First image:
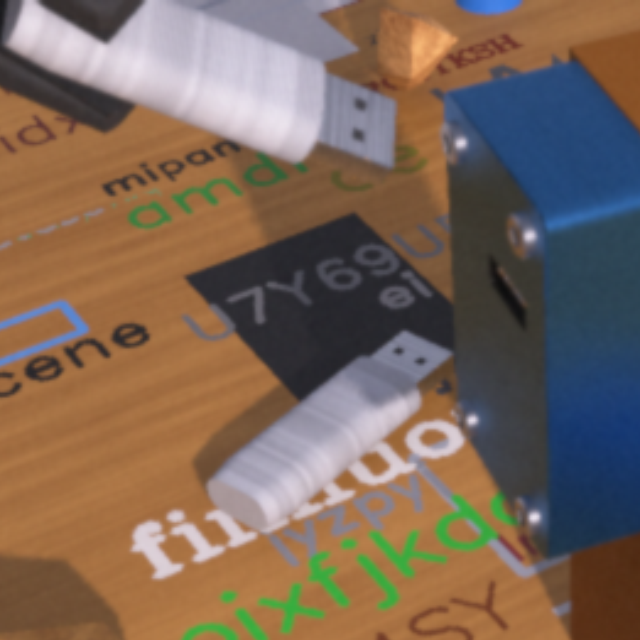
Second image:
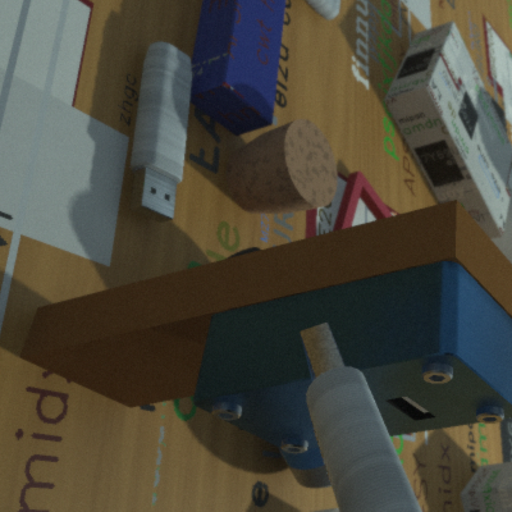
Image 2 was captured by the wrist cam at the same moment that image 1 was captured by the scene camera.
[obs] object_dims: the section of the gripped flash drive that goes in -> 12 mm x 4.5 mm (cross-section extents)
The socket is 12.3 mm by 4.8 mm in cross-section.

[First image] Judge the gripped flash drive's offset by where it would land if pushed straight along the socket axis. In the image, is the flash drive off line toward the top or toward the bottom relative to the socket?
Toward the top

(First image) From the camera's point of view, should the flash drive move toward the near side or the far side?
Toward the near side.

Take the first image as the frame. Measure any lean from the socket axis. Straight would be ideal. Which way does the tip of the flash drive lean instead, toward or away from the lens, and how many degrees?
Away from the lens, 10.7°

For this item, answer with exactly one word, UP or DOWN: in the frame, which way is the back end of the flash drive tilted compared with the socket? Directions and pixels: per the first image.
UP

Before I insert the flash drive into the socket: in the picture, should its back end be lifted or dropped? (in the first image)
Dropped

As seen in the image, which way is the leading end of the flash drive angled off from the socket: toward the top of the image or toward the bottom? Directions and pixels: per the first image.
bottom

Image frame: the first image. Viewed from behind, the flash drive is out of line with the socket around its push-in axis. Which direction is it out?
Clockwise
